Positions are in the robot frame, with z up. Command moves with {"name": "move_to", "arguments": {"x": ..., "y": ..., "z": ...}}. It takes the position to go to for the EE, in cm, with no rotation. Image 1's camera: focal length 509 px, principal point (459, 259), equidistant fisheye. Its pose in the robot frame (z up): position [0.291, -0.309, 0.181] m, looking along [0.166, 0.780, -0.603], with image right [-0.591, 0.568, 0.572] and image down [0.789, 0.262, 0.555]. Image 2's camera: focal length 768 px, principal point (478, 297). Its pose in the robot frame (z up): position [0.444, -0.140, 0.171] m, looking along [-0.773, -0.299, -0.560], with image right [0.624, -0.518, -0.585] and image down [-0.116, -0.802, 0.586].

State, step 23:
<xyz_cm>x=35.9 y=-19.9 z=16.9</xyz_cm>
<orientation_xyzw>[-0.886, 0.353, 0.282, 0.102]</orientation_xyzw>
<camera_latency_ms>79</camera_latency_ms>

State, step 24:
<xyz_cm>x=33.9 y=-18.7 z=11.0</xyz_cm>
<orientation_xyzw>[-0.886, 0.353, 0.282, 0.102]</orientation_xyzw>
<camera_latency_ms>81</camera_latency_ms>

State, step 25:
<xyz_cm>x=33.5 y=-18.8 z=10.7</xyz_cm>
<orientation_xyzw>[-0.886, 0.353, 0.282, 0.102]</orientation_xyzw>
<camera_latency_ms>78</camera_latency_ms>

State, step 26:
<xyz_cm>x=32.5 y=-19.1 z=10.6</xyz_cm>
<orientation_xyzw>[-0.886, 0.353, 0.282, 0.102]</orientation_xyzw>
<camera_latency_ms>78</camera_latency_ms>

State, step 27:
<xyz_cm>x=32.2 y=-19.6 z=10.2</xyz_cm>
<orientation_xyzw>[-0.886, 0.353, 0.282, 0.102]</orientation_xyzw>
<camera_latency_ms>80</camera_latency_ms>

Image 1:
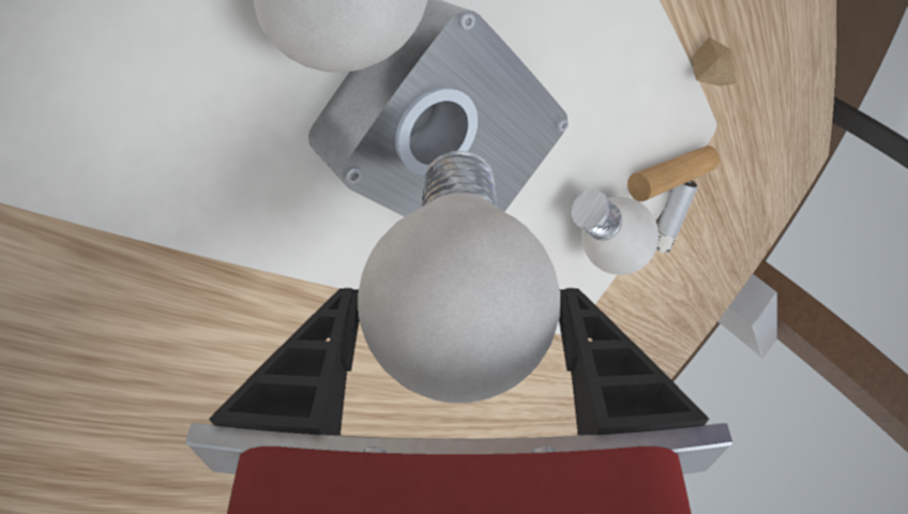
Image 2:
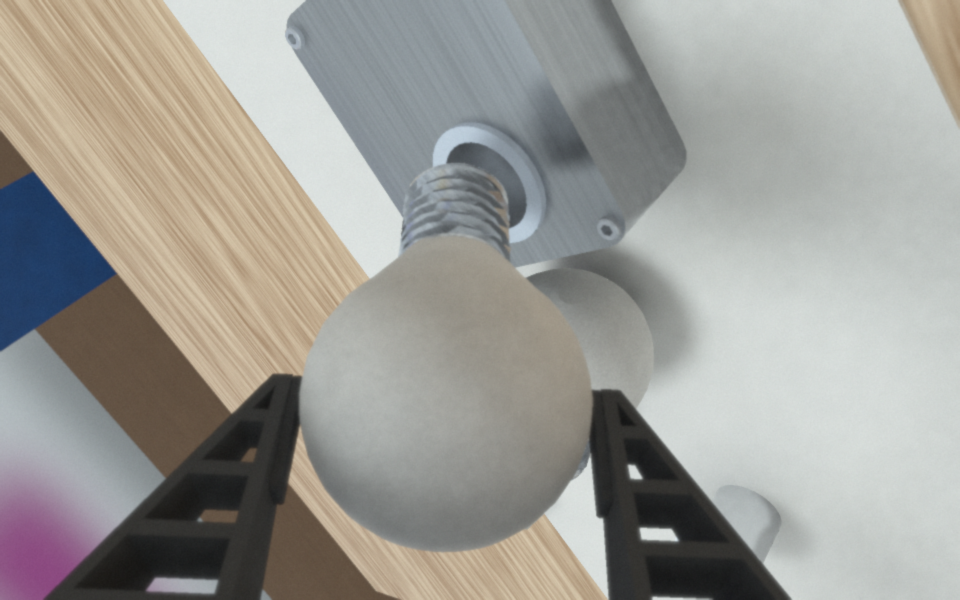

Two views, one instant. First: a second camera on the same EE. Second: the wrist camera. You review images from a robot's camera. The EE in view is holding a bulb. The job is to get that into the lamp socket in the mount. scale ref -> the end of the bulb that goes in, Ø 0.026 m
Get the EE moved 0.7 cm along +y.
{"name": "move_to", "arguments": {"x": 32.2, "y": -18.9, "z": 10.2}}
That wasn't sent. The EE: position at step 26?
x=32.5 y=-19.1 z=10.6
